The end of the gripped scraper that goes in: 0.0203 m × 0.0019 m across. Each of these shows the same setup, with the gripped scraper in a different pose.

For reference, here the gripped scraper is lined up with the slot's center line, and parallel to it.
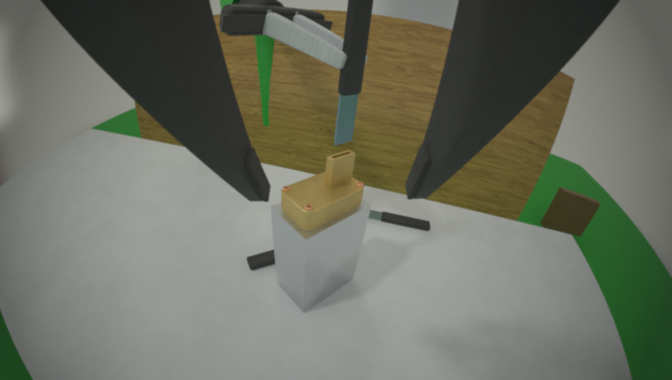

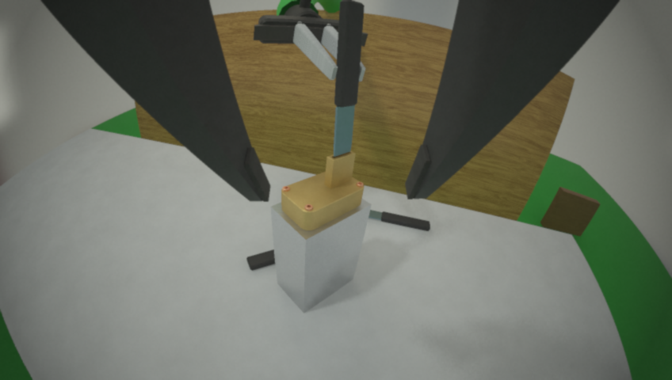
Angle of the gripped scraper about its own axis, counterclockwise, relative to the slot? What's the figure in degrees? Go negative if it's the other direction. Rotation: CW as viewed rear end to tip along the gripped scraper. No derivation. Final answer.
0
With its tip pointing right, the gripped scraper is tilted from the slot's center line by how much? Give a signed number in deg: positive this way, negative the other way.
3
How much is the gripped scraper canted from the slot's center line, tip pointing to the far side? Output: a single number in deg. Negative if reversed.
-3
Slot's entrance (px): (341, 154)
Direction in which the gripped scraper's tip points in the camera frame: [-0.05, 0.86, 0.51]

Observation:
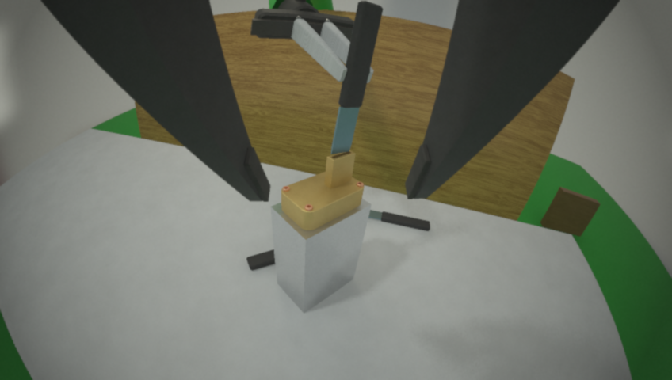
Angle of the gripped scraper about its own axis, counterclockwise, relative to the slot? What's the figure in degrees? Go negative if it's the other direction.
-7
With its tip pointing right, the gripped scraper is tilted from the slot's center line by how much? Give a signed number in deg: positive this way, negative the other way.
-4
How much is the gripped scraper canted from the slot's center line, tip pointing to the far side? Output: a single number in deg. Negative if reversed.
1
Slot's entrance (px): (341, 154)
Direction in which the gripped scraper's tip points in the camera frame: [-0.17, 0.81, 0.56]

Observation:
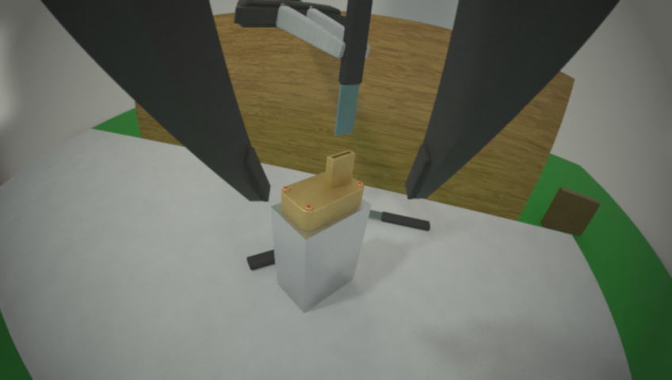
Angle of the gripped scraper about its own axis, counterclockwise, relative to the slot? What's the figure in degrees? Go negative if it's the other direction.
0
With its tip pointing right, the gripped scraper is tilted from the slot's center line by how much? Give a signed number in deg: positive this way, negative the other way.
0
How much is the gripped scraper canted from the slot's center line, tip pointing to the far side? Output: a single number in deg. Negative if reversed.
0
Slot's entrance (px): (341, 154)
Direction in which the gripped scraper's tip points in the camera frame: [-0.10, 0.83, 0.55]

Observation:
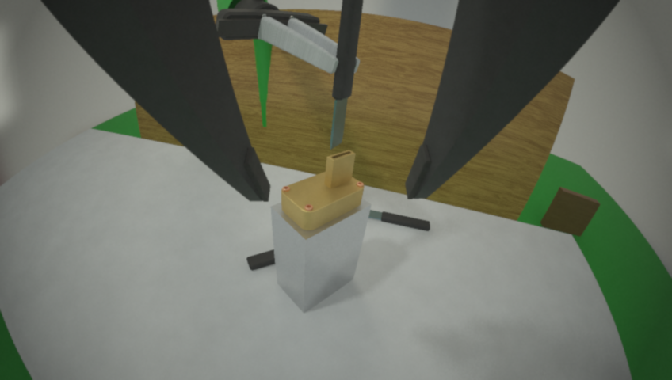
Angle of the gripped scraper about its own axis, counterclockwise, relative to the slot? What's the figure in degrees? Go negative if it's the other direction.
19
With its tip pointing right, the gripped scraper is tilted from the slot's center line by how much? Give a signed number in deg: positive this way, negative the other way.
0
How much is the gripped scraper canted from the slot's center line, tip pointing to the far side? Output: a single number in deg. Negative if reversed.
0
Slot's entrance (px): (341, 154)
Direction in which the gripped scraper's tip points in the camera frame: [-0.10, 0.83, 0.55]

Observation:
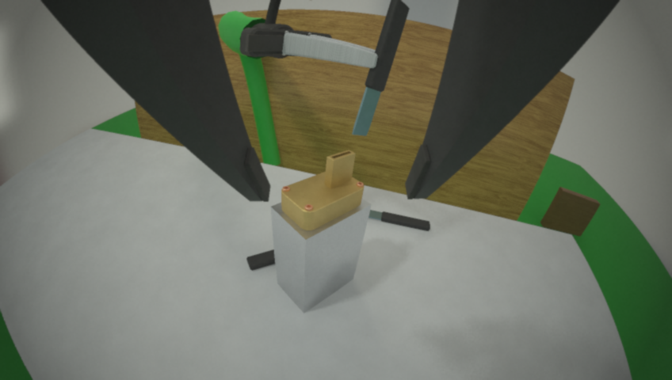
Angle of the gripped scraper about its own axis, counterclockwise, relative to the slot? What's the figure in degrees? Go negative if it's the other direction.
0
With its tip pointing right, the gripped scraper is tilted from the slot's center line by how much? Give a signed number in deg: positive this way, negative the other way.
-9
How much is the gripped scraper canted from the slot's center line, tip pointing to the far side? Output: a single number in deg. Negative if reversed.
-11
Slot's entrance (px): (341, 154)
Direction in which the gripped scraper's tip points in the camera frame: [-0.27, 0.88, 0.39]
